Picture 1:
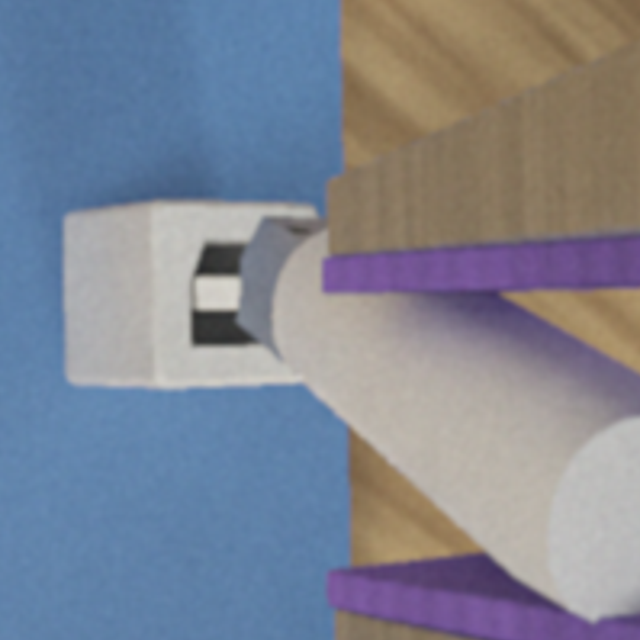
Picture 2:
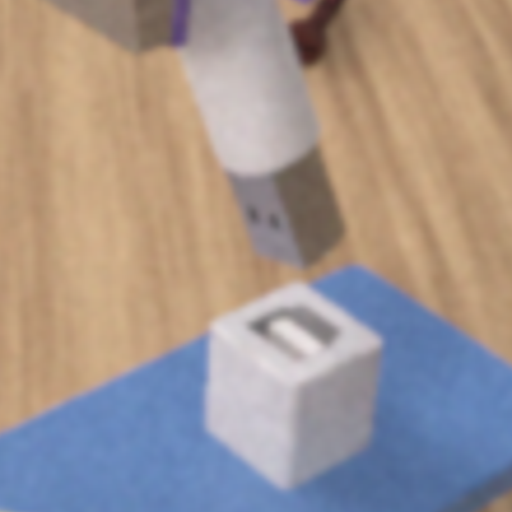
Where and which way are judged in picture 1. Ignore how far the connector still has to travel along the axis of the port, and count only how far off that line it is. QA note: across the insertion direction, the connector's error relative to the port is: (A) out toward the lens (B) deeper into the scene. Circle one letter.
A

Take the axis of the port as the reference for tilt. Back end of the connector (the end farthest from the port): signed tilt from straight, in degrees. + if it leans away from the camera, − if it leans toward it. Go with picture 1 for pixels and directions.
-17°

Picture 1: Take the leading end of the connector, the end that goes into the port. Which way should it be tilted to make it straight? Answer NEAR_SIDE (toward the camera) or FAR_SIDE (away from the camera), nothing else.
NEAR_SIDE

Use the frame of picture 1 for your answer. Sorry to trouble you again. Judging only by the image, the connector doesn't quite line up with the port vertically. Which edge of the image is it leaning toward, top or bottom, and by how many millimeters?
Top, 1 mm

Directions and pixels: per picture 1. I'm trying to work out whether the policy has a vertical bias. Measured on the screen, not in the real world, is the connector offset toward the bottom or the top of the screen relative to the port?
Top

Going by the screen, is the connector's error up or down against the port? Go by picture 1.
The error is up on the screen.

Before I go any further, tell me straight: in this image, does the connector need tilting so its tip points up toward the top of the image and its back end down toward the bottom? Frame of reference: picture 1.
No
